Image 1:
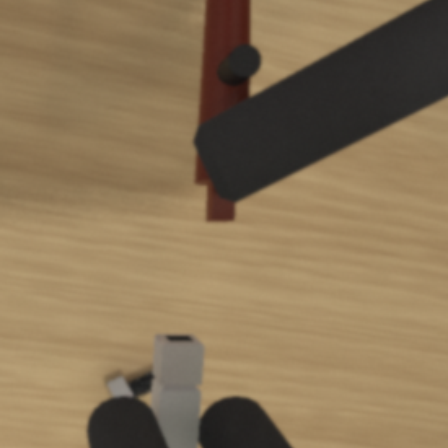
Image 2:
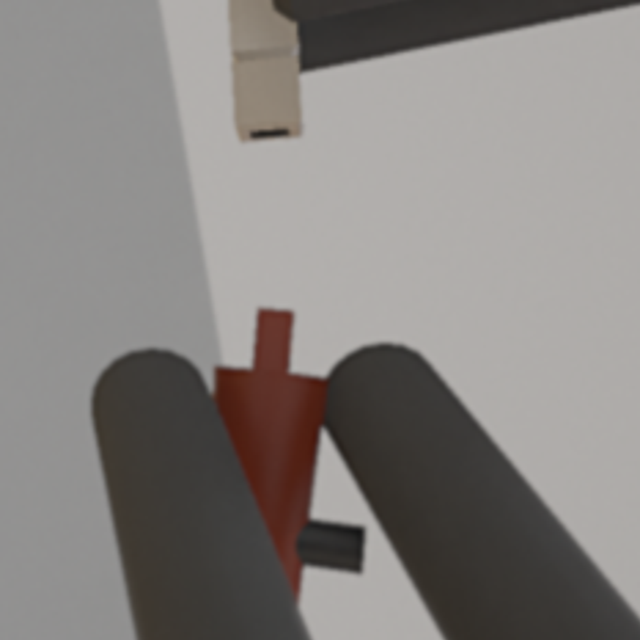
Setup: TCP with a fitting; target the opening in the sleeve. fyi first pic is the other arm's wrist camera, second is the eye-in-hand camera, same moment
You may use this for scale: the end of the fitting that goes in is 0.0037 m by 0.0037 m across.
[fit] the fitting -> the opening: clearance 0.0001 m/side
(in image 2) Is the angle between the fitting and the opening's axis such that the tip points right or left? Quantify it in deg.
8 degrees right

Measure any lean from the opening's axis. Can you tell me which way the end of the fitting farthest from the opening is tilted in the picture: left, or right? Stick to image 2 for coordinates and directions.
Left

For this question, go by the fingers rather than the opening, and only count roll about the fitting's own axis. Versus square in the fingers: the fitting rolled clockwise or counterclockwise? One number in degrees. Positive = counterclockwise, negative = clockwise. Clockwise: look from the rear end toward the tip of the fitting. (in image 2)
15

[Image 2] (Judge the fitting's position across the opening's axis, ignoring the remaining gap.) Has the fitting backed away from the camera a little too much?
No

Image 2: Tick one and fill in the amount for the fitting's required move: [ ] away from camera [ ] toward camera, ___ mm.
Away from camera, 5.5 mm
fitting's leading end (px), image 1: [220, 221]
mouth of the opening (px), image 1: [179, 338]
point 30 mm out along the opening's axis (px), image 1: [190, 152]
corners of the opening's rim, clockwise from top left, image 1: [164, 335], [188, 335], [193, 341], [169, 341]
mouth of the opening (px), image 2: [269, 133]
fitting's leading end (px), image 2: [276, 310]
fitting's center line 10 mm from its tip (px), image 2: [267, 410]
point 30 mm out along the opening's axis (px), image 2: [286, 418]
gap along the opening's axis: 19.3 mm
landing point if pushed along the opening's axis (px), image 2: [265, 121]
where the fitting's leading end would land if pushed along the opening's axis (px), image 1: [211, 337]
